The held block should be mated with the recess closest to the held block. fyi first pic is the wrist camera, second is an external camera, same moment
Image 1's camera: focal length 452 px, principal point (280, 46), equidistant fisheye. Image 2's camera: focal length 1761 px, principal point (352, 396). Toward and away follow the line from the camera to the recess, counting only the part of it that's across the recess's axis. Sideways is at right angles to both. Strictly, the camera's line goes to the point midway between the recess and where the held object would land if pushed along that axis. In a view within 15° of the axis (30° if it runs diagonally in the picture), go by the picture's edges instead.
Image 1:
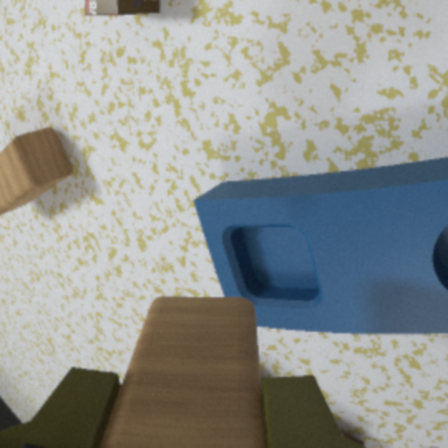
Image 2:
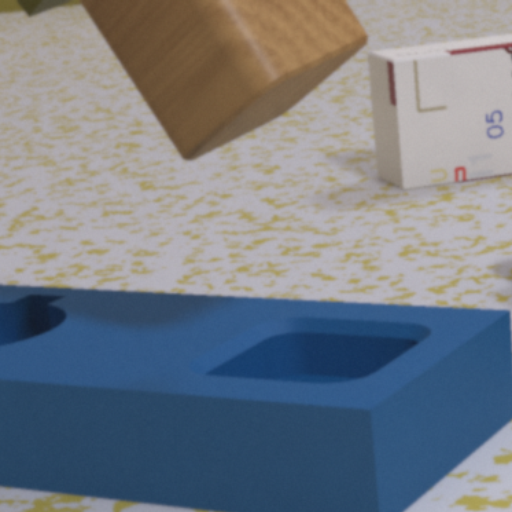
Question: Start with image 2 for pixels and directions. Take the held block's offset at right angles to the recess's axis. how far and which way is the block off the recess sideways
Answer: 1.4 mm left
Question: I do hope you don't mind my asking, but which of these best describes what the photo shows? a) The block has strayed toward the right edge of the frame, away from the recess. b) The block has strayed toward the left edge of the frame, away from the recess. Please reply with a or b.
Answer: b
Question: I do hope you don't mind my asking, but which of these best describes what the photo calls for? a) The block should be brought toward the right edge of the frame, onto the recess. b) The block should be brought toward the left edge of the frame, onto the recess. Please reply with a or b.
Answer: a
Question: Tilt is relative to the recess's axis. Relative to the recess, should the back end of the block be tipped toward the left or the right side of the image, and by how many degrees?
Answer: Toward the right side, 28 degrees
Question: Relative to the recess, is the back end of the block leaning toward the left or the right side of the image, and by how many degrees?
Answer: Toward the left side, 28 degrees
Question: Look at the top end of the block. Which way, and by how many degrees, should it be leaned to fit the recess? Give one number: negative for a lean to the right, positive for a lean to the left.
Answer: -28°
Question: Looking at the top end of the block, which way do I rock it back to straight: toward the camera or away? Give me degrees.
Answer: Toward the camera, 17°
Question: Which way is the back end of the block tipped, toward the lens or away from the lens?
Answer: Away from the lens
